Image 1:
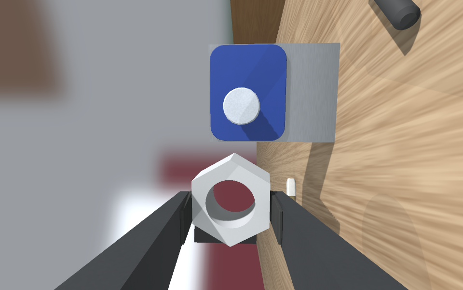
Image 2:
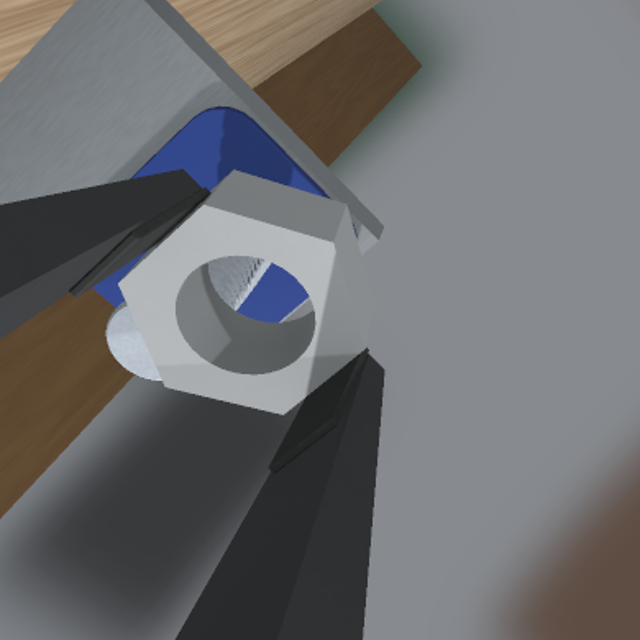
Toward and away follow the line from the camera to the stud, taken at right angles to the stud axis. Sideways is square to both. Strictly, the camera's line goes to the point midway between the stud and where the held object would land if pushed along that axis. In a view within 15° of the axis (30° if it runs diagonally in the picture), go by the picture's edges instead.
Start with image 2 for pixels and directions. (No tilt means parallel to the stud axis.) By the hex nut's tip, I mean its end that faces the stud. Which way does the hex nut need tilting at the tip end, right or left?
Right
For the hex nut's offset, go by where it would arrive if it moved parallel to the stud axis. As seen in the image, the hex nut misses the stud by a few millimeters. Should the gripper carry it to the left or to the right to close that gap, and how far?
To the left, 8.1 mm
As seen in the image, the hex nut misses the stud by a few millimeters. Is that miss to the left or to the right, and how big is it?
To the right, 8.1 mm
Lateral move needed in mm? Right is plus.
-8.1 mm
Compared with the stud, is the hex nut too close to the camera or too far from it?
Too close
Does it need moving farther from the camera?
Yes.
